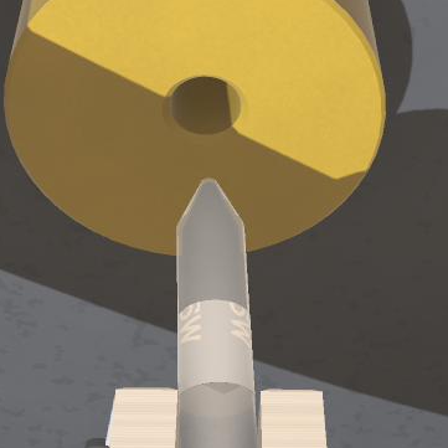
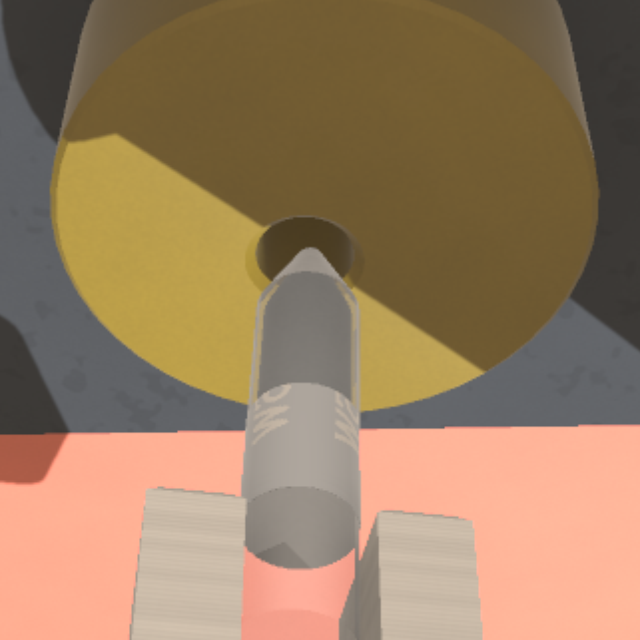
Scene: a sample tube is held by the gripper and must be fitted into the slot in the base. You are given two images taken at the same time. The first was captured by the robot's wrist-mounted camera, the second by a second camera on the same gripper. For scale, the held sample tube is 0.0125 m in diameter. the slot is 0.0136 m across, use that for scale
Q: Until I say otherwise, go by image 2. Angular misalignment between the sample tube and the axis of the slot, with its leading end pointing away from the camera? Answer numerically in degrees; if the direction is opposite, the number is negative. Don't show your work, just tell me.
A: 5
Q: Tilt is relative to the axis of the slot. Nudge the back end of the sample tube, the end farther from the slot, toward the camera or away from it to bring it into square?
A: Away from it
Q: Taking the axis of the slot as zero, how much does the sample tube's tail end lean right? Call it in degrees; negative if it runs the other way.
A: -1
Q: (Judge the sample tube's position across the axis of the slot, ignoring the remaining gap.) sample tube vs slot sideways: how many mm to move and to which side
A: 0.7 mm, left
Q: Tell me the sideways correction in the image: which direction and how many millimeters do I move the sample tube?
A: Left, 0.7 mm
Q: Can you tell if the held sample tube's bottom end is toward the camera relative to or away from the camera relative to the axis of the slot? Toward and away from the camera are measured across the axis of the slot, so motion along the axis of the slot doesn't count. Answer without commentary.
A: toward
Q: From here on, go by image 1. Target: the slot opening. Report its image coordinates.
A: x=205, y=111
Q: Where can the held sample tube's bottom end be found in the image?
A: x=208, y=183
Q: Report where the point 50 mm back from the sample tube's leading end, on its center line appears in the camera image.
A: x=217, y=418
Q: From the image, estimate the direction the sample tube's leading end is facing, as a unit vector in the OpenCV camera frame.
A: [-0.04, -0.86, 0.51]
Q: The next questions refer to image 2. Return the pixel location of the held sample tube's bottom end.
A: x=310, y=257
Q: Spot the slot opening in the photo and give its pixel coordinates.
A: x=304, y=262
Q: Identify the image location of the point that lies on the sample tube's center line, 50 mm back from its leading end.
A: x=297, y=553
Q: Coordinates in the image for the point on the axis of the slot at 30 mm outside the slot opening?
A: x=301, y=426
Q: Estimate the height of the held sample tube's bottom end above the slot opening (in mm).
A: 9.6 mm
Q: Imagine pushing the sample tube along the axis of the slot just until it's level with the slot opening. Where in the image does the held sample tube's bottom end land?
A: x=311, y=208
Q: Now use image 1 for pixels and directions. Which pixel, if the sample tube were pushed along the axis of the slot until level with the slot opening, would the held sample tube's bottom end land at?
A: x=209, y=149
